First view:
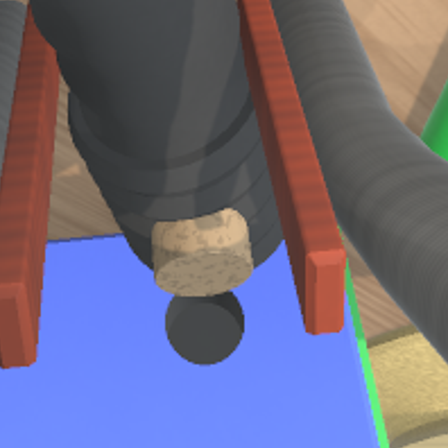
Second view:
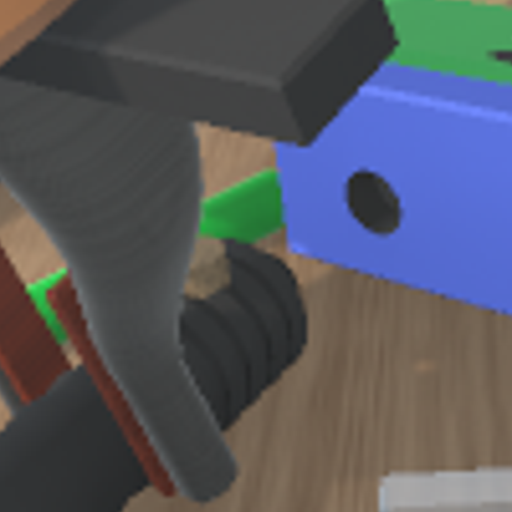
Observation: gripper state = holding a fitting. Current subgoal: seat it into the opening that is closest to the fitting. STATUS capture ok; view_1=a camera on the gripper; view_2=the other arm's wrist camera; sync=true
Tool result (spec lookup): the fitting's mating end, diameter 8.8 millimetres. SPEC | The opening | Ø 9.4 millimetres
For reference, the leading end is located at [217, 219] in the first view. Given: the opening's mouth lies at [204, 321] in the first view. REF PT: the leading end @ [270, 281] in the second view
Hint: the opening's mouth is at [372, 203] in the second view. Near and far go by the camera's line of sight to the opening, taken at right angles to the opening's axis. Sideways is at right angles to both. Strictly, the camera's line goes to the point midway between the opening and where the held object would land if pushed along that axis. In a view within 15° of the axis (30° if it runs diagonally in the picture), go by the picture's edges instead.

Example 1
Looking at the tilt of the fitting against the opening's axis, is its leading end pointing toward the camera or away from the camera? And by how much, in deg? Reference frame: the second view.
away, 8°

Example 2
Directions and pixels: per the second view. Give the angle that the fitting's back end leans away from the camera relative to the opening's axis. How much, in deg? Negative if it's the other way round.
-8

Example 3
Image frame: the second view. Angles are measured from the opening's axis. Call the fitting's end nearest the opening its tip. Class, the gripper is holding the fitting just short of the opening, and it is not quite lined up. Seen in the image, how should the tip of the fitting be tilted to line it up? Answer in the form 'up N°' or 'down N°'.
down 6°

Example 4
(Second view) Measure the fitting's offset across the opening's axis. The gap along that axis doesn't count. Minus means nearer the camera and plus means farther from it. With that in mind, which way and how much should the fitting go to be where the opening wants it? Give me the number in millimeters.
-3.1 mm

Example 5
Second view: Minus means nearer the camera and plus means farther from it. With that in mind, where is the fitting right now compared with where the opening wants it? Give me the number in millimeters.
+3.1 mm
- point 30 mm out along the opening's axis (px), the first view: [203, 194]
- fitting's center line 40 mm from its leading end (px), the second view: [70, 461]
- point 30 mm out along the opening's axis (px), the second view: [217, 305]
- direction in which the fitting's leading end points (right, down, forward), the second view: [0.49, -0.31, 0.82]
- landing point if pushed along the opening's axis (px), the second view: [364, 219]
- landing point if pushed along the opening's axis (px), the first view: [217, 295]

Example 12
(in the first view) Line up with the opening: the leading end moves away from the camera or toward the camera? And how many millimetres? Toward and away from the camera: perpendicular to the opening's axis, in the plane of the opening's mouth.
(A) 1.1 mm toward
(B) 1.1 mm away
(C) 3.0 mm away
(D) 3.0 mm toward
D

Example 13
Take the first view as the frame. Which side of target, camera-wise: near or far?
Far.
